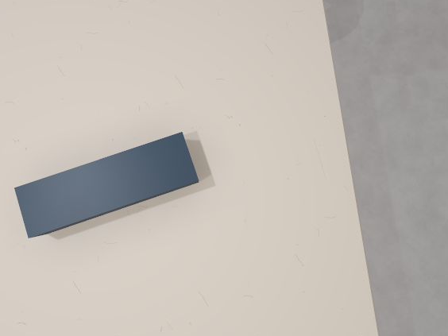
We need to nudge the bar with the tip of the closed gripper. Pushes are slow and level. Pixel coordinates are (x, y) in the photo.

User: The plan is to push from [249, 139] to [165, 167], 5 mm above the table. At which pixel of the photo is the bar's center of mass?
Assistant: [111, 185]

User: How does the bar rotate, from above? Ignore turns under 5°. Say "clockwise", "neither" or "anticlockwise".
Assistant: neither
